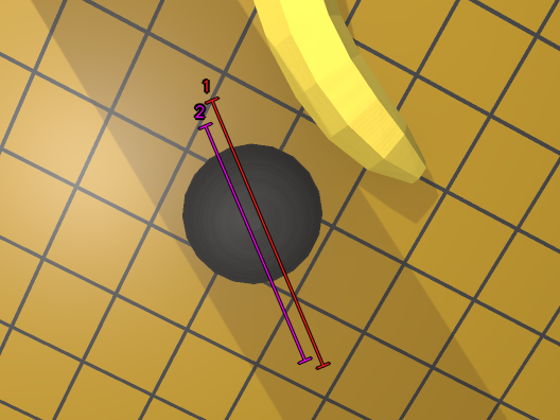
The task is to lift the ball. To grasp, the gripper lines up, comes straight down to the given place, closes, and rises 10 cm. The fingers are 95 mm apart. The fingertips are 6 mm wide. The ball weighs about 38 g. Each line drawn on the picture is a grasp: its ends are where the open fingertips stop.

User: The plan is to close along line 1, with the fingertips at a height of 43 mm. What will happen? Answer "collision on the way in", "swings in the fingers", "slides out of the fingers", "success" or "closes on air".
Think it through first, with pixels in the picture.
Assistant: Open fingertips: (212, 100) and (323, 365)
Way in: clear.
The fingers overlap it by 6 mm from their tips.
They meet a corner or a slope.
That's too steep for friction to hold.
Answer: slides out of the fingers
